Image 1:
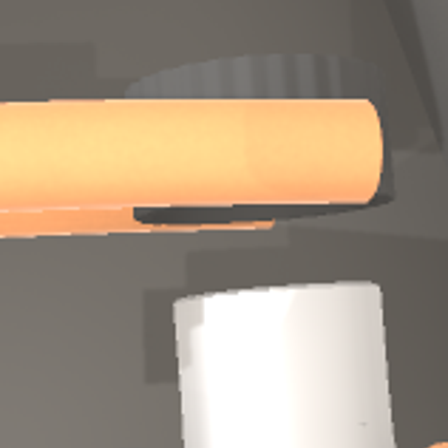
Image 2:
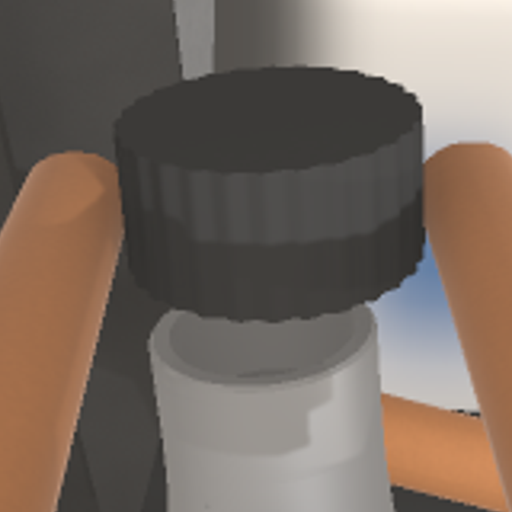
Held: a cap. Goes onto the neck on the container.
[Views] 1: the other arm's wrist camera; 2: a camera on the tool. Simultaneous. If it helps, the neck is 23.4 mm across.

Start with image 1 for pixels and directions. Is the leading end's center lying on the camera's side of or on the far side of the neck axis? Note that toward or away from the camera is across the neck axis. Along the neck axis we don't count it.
camera's side

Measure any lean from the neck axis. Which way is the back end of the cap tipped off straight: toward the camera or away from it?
The back end is tipped toward the camera.

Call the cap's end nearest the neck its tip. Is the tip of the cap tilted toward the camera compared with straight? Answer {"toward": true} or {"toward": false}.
{"toward": false}
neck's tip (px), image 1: [276, 292]
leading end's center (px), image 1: [264, 209]
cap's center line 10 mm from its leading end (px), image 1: [257, 121]
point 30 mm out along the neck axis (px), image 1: [254, 35]
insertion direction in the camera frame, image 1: [0.08, 1.00, 0.05]
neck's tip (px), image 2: [262, 328]
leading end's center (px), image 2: [276, 250]
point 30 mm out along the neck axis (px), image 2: [233, 46]
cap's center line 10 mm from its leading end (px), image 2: [270, 155]
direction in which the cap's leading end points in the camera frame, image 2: [0.07, 0.93, 0.36]
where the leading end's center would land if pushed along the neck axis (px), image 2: [284, 331]
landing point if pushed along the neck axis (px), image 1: [271, 291]
